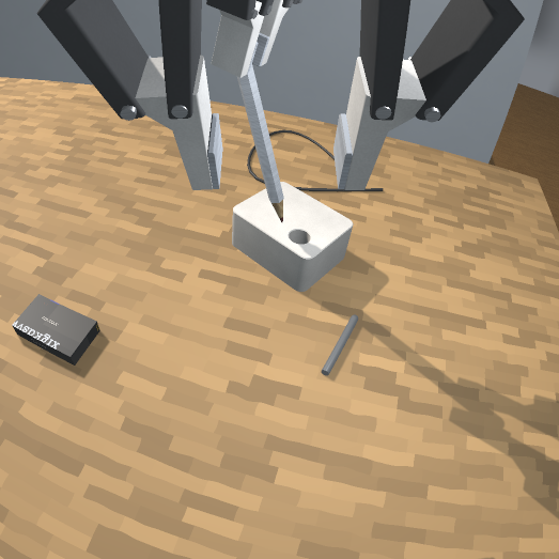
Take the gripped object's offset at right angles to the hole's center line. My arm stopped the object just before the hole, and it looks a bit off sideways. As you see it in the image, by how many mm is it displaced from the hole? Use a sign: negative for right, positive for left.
+13.9 mm

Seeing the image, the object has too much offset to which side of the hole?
The left

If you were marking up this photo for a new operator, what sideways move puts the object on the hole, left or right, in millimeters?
Right, 13.9 mm

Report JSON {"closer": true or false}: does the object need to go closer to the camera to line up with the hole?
{"closer": true}

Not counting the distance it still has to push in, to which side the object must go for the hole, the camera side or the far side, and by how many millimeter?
To the camera side, 5.0 mm.

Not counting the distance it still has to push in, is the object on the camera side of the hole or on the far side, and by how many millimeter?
On the far side, 5.0 mm.

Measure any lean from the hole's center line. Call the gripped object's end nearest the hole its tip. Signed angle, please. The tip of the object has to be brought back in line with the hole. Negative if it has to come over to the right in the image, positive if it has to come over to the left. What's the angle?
16°

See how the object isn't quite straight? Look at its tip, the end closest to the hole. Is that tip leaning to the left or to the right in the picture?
Right

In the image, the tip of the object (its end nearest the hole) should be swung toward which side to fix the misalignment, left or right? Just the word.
left
